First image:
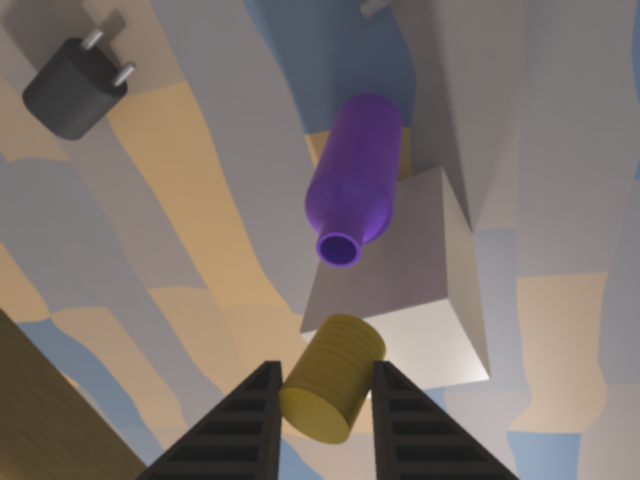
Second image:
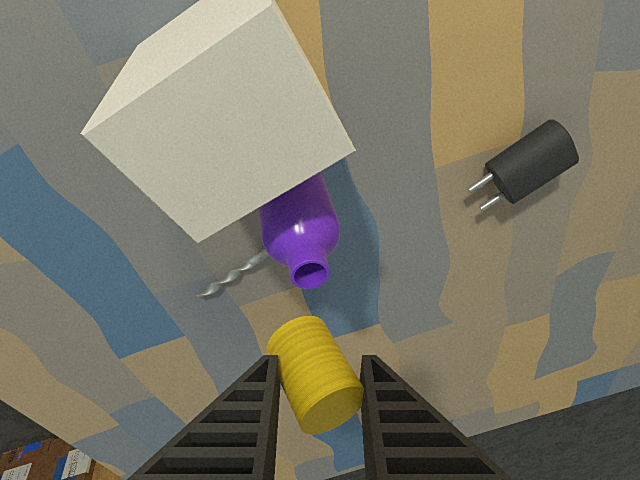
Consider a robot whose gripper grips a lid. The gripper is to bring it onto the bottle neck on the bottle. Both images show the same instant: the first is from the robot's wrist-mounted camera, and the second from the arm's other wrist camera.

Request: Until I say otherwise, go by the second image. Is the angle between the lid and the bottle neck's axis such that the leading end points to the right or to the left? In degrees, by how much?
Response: left, 15°

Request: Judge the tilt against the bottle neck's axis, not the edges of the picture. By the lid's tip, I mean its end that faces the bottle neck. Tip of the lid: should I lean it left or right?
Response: Right.

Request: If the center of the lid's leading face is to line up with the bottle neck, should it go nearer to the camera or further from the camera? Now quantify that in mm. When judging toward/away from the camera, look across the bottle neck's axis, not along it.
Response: further, 5.8 mm

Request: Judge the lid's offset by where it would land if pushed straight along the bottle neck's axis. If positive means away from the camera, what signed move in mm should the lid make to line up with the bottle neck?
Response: +5.8 mm
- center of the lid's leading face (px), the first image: [353, 339]
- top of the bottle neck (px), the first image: [338, 250]
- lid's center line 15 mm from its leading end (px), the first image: [330, 381]
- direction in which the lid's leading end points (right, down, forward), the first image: [0.43, -0.54, 0.72]
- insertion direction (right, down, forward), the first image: [0.17, -0.60, 0.78]
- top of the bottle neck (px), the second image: [310, 275]
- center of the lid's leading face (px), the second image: [296, 338]
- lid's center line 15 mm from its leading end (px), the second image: [317, 378]
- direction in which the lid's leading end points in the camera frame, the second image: [-0.43, -0.58, 0.69]
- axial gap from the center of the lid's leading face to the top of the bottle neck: 31.9 mm
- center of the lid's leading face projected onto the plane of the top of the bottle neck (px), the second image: [285, 268]
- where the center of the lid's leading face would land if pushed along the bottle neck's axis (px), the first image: [365, 264]
